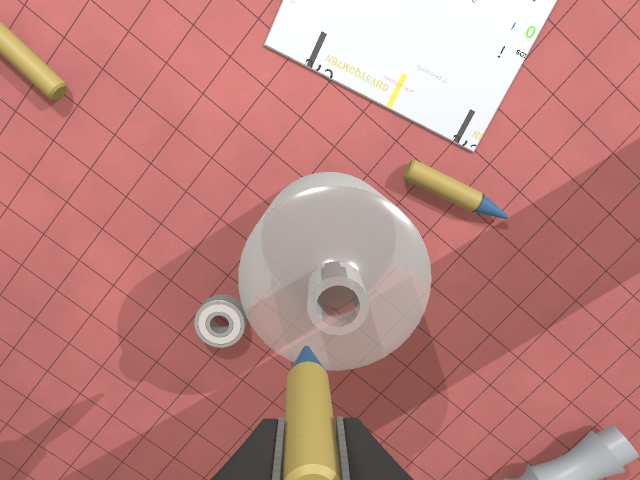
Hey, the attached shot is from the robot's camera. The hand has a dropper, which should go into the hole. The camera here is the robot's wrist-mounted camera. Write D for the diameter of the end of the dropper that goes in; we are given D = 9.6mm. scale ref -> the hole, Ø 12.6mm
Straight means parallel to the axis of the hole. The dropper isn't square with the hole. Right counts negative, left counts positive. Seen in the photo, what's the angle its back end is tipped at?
-2°
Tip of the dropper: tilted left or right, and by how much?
Left by 2°
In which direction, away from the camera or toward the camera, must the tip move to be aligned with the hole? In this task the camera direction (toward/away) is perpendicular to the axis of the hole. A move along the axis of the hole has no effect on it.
Toward
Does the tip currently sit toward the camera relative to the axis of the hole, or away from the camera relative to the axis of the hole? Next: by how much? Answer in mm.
8.7 mm away
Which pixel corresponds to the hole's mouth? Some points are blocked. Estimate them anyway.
[338, 306]
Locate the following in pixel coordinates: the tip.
[306, 348]
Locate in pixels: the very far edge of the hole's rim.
[338, 326]
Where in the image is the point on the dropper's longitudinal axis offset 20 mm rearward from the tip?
[308, 387]
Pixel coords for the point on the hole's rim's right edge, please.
[359, 305]
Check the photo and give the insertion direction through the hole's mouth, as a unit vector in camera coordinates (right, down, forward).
[0.00, -0.23, 0.97]
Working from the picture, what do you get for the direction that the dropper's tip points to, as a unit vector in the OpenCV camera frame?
[-0.04, -0.23, 0.97]
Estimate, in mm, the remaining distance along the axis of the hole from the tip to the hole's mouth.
8.6 mm
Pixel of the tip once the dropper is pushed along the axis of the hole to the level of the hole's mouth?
[306, 335]
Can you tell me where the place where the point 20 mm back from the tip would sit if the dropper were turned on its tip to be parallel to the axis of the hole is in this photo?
[304, 387]
